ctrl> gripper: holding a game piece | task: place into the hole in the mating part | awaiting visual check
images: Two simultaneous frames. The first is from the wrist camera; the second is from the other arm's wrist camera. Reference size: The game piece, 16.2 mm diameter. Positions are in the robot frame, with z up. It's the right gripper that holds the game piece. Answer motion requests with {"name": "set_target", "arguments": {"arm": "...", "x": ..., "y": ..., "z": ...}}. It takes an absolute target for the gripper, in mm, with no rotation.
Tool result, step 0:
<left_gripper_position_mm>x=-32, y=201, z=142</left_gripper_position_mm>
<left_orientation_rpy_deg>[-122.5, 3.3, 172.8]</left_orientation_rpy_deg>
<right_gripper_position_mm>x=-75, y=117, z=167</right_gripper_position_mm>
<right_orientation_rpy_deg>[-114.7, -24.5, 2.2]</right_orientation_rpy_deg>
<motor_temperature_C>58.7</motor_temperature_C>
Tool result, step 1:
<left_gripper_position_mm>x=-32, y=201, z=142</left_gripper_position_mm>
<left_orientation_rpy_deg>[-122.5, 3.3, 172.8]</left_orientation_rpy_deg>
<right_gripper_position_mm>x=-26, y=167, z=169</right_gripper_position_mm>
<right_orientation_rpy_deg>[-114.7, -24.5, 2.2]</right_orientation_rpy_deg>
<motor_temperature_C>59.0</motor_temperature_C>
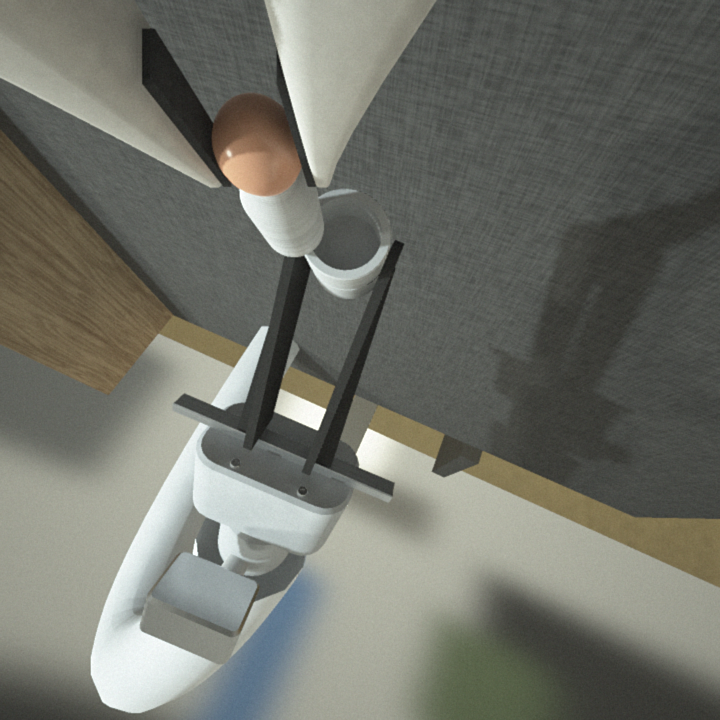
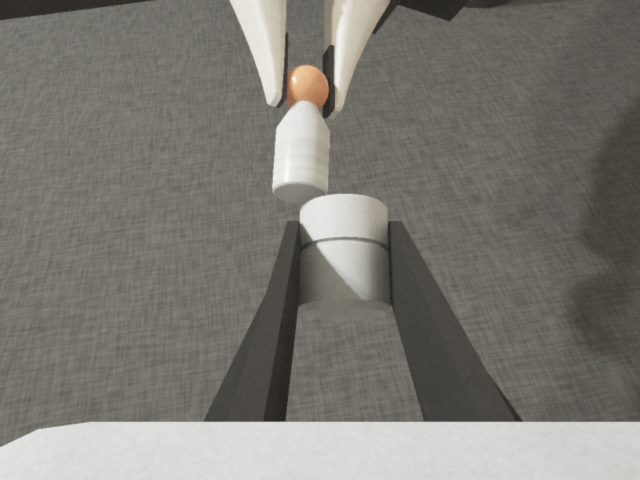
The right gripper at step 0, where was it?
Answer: x=-75, y=117, z=167
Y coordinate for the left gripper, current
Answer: 201 mm
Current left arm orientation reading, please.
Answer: [-122.5, 3.3, 172.8]
